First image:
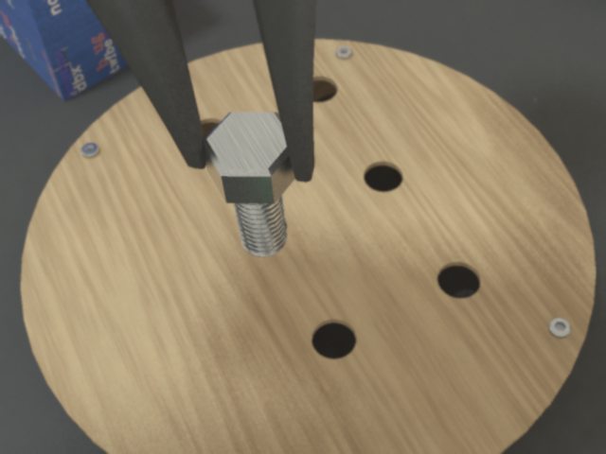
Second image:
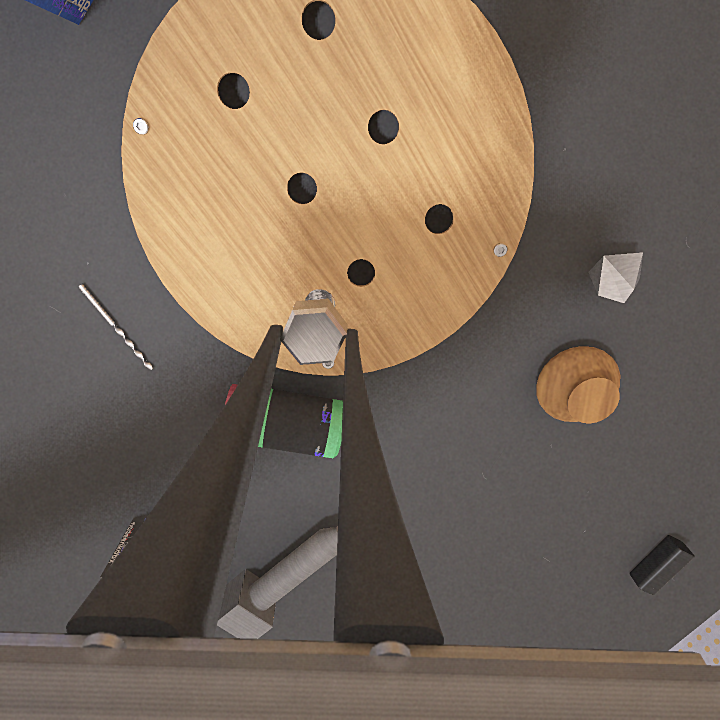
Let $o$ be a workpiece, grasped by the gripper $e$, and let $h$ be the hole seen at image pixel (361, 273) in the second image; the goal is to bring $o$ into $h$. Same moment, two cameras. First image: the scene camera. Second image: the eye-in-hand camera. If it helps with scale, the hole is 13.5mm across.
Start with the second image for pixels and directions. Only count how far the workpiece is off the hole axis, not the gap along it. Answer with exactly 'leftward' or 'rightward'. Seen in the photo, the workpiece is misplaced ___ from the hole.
leftward
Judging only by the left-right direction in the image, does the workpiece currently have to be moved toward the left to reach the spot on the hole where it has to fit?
No
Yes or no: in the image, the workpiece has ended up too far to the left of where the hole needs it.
Yes
